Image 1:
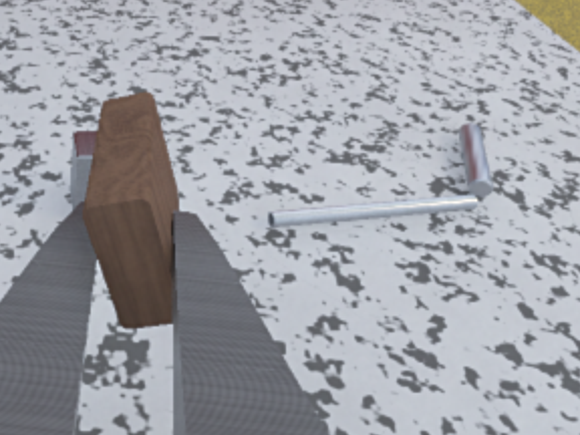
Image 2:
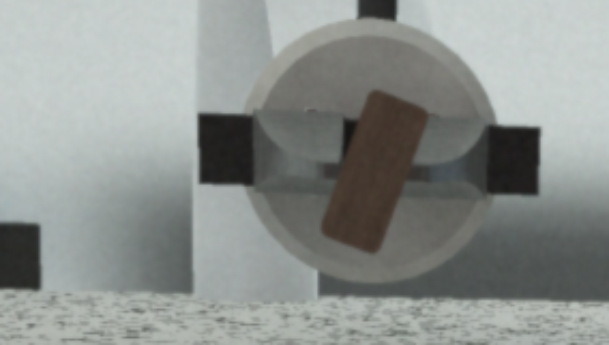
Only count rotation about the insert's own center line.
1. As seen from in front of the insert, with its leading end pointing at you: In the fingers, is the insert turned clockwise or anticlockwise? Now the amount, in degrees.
19° clockwise
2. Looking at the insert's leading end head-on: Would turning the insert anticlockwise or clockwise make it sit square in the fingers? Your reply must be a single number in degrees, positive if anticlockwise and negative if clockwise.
+19
